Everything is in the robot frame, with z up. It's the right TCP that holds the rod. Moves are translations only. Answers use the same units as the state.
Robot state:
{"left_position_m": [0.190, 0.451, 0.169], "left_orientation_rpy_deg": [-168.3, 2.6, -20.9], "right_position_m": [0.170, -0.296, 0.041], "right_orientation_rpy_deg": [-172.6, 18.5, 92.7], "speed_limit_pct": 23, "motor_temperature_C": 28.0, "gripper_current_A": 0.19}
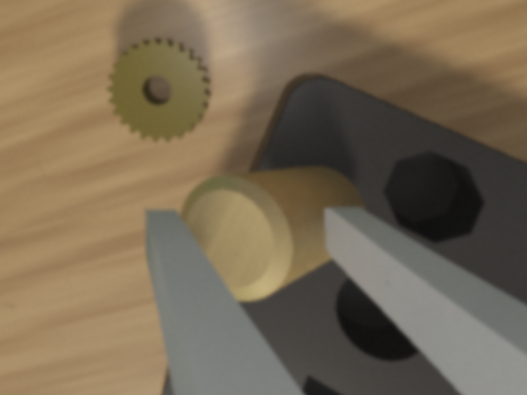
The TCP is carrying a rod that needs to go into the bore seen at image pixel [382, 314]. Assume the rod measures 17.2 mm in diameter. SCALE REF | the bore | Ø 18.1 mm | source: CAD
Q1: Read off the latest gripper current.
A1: 0.19 A
